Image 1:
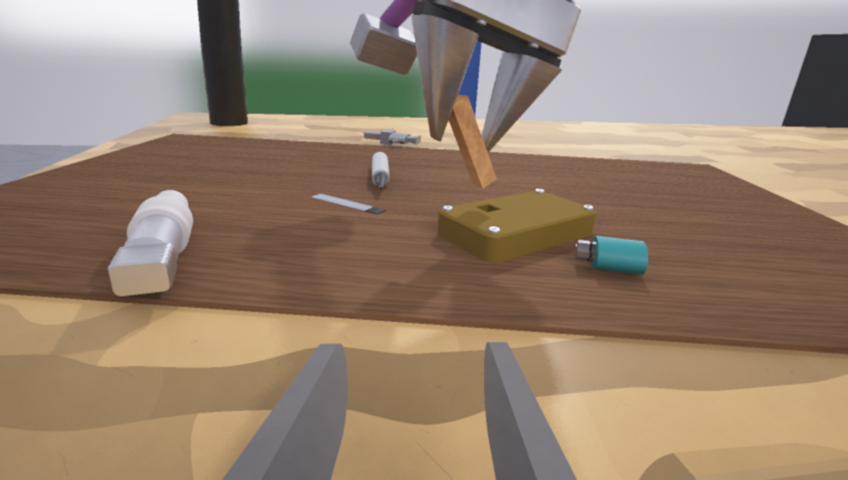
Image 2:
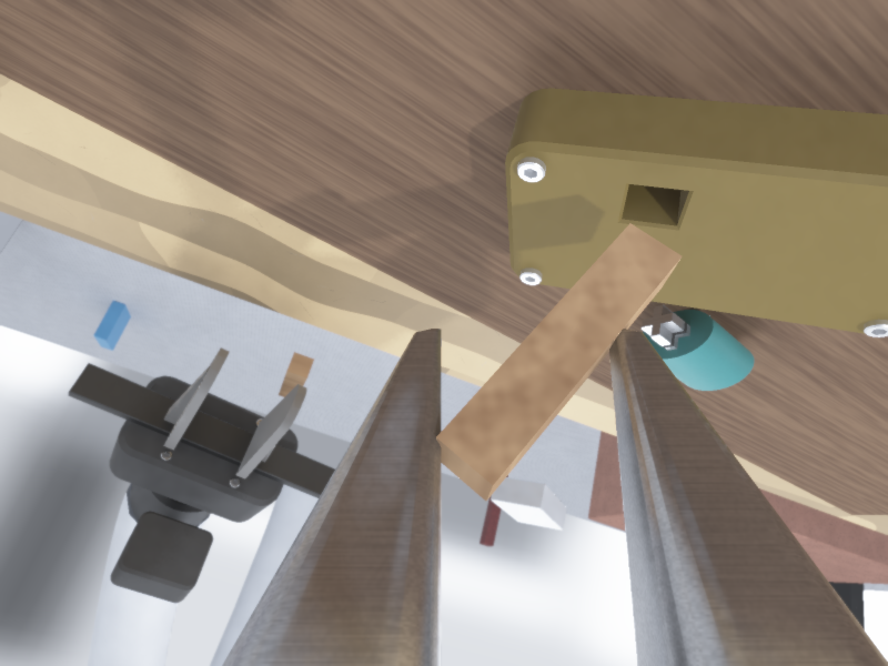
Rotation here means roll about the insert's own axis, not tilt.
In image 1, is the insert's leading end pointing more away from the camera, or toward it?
Away
